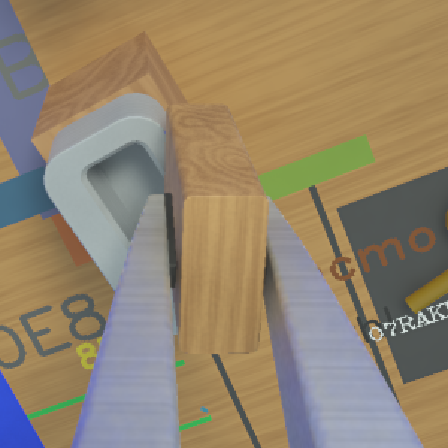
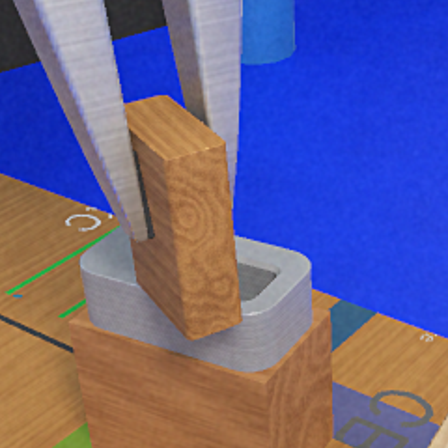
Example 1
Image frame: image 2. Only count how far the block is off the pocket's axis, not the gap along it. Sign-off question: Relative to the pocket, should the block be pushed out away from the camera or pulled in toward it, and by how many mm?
Out away from the camera, 19 mm

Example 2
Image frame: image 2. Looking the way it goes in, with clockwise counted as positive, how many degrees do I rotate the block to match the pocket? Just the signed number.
-31

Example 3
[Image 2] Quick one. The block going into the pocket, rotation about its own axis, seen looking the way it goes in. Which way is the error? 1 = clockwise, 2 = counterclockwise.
1

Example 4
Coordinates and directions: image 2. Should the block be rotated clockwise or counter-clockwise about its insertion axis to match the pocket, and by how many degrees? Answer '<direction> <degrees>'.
counter-clockwise 31

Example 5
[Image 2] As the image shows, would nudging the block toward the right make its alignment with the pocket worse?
No

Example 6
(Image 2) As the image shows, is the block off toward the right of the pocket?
No
